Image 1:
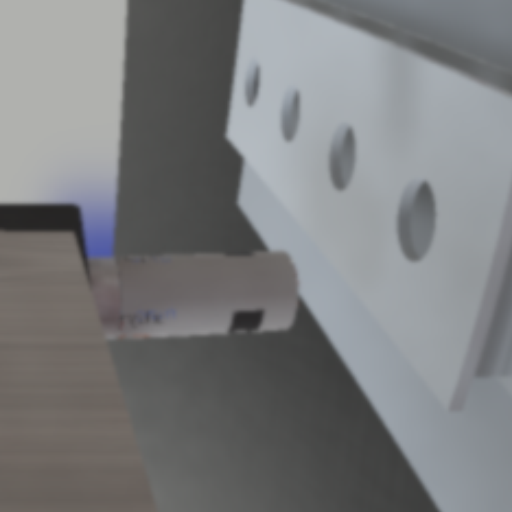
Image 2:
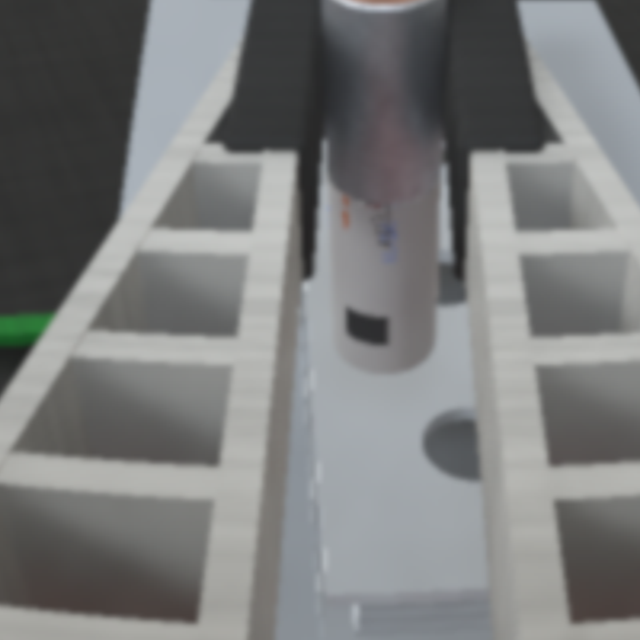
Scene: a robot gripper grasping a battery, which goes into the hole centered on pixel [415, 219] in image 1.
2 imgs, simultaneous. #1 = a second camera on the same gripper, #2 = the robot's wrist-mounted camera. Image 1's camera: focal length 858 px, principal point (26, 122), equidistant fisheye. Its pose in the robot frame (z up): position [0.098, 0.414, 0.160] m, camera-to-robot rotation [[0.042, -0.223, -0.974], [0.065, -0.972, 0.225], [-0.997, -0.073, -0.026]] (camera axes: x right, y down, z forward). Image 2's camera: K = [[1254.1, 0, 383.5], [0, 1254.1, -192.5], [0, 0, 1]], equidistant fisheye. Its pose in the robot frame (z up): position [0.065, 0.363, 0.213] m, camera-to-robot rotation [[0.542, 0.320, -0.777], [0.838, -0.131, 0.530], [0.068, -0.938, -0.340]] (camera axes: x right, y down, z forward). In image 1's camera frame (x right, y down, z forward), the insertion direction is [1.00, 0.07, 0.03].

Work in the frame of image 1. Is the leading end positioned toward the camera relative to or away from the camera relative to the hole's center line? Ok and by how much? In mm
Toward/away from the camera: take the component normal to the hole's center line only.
away, 4.6 mm
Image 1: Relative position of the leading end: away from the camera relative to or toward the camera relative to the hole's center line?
away
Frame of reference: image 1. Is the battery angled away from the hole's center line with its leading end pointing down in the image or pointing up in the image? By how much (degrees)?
up, 5 degrees
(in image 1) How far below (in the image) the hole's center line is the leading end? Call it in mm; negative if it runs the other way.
9.9
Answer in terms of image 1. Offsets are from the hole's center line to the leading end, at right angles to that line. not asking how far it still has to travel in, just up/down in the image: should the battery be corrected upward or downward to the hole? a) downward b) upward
b
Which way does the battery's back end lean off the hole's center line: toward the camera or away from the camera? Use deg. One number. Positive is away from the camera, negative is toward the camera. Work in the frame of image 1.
-1
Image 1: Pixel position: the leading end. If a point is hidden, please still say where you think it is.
(286, 289)
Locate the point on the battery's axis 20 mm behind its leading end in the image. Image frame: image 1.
(139, 296)
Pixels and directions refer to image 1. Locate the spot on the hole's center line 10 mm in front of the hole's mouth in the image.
(349, 216)
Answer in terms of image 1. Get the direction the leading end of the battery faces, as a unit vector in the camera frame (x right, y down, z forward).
[1.00, -0.01, 0.05]
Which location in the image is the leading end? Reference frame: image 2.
(384, 339)
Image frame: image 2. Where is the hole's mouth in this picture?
(472, 443)
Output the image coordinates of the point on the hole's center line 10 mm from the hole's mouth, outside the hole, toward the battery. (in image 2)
(483, 383)
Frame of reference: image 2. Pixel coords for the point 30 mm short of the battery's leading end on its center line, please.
(384, 108)
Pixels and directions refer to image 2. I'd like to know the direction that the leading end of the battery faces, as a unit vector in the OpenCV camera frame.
[0.00, 0.92, 0.39]
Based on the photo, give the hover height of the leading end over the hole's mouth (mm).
16.6 mm
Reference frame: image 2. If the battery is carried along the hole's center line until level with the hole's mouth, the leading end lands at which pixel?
(374, 443)
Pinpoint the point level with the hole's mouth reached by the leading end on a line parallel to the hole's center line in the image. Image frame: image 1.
(397, 292)
